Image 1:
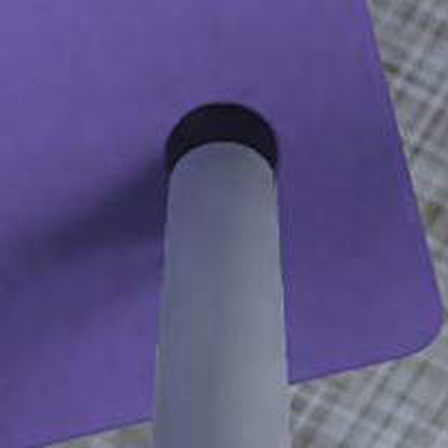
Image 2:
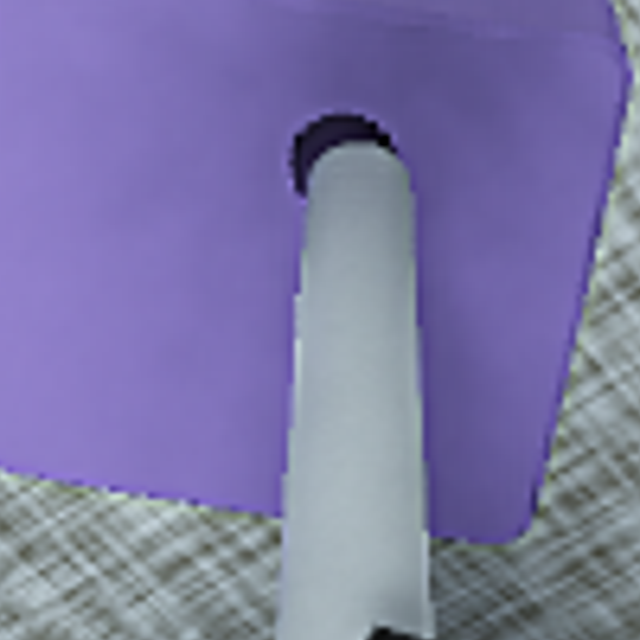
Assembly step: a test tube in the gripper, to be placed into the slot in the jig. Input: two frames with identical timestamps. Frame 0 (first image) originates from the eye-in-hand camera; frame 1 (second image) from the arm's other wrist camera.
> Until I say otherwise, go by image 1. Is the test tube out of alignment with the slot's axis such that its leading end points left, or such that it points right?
Right
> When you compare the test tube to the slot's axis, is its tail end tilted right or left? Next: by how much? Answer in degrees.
Left, 2°
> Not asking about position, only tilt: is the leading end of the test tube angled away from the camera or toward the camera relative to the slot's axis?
Toward
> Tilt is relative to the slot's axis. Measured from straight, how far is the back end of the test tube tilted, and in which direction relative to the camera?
4°, away from the camera
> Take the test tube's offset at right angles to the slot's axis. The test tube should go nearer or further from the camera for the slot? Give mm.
Nearer, 2.1 mm.
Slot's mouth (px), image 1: (221, 156)
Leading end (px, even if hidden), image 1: (222, 185)
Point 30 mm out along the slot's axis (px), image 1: (229, 291)
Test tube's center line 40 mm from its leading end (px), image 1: (220, 415)
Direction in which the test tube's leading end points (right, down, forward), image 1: [-0.01, -0.38, 0.93]
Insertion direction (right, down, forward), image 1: [-0.04, -0.32, 0.95]
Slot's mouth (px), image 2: (343, 166)
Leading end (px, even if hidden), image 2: (359, 184)
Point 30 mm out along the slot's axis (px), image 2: (323, 299)
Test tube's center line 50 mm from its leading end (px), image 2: (355, 470)
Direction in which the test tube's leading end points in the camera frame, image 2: [-0.01, -0.38, 0.93]
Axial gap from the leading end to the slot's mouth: 3.0 mm
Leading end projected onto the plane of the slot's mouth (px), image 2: (360, 172)
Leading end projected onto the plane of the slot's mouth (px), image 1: (221, 174)
